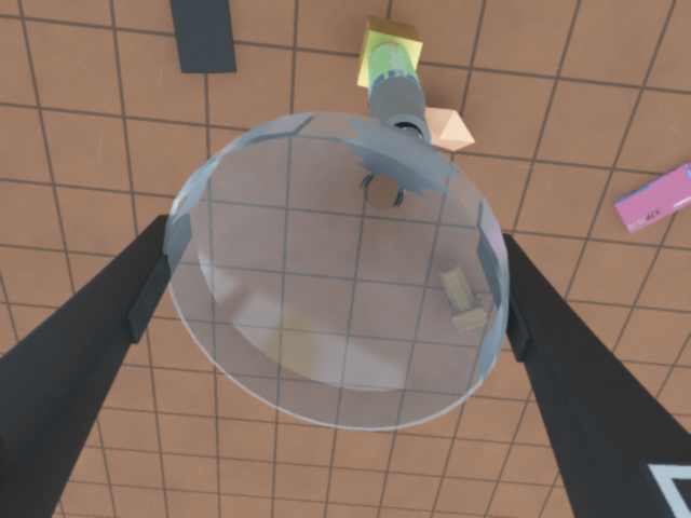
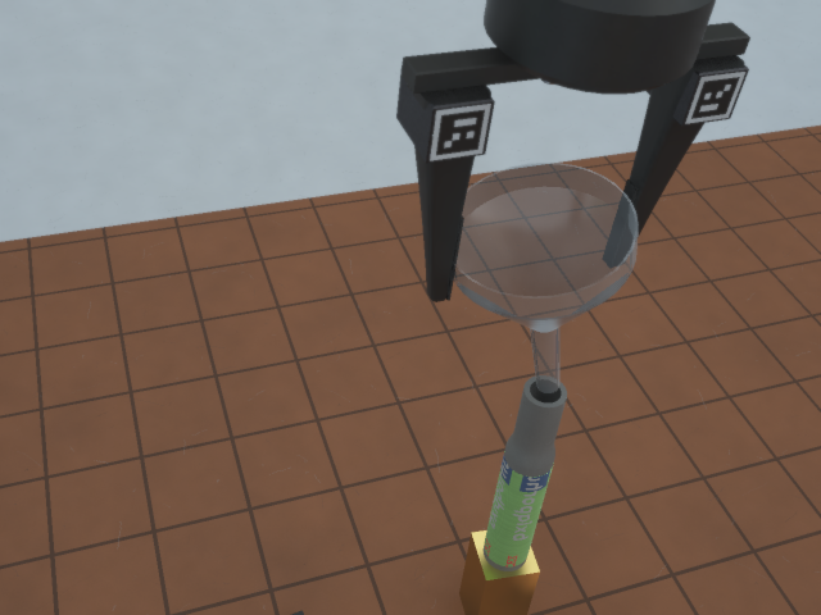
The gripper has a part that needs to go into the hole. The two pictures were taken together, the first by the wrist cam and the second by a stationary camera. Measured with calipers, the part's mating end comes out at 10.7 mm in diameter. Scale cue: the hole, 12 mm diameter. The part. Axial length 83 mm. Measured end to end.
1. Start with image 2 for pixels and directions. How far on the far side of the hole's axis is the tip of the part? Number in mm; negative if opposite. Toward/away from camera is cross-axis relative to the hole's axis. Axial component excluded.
+1.5

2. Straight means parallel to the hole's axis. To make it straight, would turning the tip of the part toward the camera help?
Yes

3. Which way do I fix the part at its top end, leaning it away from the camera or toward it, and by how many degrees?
Away from the camera, 9°

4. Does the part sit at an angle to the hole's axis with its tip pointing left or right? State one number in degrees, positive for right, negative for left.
+10

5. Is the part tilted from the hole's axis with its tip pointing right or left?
Right
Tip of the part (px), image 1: [408, 141]
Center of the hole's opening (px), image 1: [403, 141]
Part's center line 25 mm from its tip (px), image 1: [391, 173]
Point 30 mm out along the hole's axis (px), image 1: [410, 180]
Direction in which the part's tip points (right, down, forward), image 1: [0.26, -0.49, 0.83]
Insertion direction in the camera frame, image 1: [0.02, -0.50, 0.86]
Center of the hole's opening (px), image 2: [545, 391]
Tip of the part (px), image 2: [548, 384]
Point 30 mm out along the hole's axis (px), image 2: [559, 334]
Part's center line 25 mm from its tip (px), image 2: [545, 342]
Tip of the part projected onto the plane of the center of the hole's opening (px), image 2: [546, 388]
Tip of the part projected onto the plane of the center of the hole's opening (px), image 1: [407, 138]

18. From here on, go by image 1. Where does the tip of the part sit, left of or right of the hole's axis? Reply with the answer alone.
Right

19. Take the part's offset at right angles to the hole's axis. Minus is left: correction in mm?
-1.4 mm
